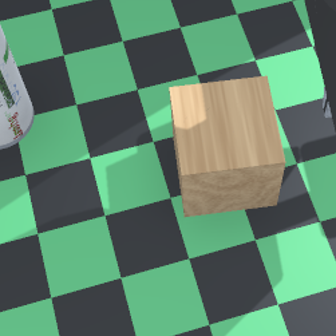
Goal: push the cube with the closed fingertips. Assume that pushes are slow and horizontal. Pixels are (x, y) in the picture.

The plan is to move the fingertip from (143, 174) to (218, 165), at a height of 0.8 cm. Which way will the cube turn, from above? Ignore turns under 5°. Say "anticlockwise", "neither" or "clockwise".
neither
